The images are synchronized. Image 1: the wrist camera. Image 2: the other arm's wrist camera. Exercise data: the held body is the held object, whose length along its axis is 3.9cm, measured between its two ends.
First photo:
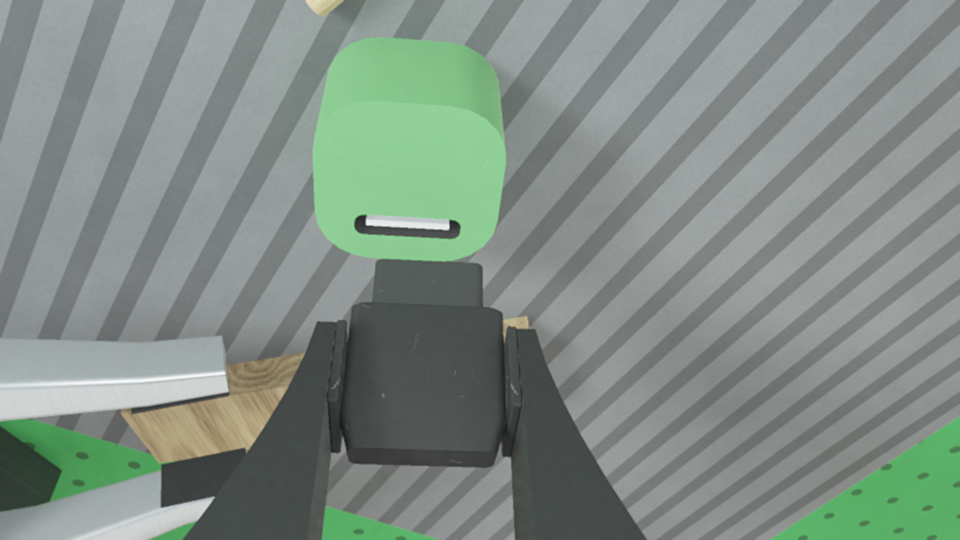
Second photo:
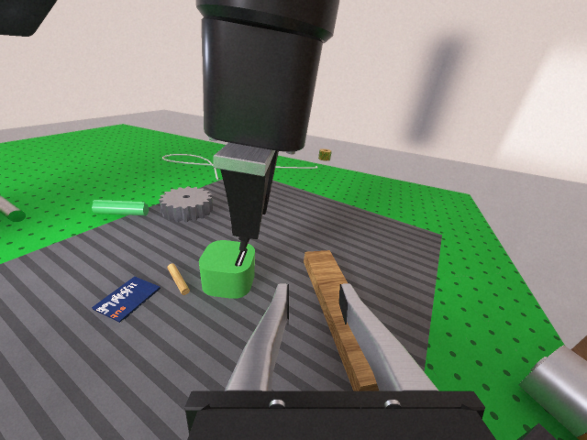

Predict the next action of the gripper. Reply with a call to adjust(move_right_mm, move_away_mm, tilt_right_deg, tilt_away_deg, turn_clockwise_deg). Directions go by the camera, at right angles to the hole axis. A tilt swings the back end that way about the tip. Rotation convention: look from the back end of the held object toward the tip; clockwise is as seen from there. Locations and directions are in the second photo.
adjust(-2.6, -4.0, -10, 3, 1)
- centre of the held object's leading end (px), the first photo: x=429, y=267
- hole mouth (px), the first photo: x=407, y=227
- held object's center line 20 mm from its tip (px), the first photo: x=425, y=356
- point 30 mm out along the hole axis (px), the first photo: x=401, y=337
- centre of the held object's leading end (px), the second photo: x=244, y=242
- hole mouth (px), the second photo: x=241, y=256
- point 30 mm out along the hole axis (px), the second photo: x=240, y=222
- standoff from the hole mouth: 9.8 mm
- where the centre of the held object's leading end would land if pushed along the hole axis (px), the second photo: x=245, y=253
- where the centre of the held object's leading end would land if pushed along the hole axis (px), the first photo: x=429, y=234
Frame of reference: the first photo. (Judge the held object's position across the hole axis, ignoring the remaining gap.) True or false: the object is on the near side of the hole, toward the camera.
False
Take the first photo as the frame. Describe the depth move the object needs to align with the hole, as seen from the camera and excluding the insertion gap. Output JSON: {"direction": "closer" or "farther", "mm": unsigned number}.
{"direction": "closer", "mm": 1.7}
